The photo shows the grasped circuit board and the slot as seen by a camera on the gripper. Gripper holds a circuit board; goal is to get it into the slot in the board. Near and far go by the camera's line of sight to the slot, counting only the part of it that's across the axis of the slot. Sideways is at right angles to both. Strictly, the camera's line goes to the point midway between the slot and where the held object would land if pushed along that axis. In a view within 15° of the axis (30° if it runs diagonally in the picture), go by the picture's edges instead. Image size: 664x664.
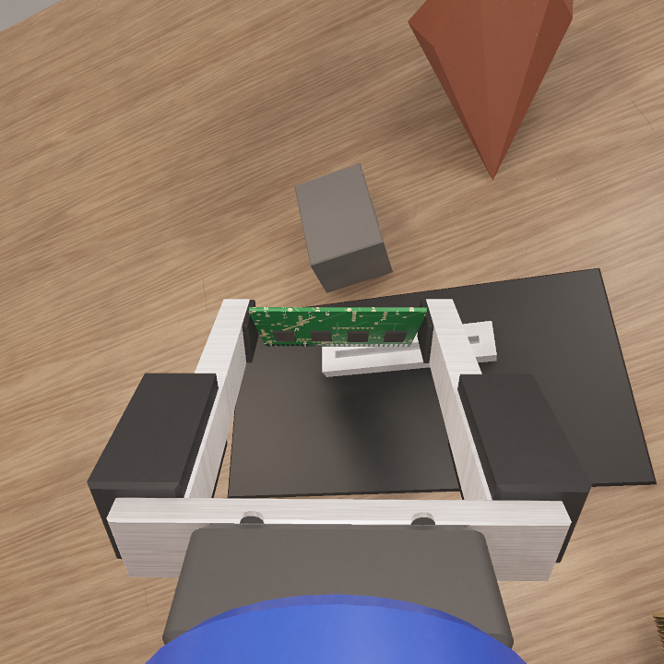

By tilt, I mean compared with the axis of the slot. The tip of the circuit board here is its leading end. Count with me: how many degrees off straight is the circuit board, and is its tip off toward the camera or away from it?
12 degrees, away from the camera.
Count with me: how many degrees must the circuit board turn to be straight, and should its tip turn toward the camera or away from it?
12 degrees, toward the camera.
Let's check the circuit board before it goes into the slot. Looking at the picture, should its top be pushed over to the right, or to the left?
Left
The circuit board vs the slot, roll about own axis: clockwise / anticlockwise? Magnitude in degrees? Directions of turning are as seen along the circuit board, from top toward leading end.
Clockwise, 1°
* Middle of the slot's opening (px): (404, 347)
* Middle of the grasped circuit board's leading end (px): (337, 344)
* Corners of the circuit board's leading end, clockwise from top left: (267, 342), (407, 343), (407, 346), (267, 346)
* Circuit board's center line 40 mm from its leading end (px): (337, 310)
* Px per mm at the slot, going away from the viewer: 2.2
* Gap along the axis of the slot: 14.5 mm
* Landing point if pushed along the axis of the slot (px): (346, 357)
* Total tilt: 16°
